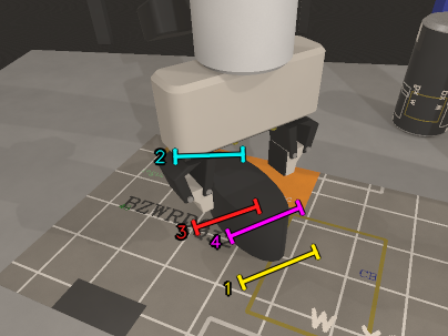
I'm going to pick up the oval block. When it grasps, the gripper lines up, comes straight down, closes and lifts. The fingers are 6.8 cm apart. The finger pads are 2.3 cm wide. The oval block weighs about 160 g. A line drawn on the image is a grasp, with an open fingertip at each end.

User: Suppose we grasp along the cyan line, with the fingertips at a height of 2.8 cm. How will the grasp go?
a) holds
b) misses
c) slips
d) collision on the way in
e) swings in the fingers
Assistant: b
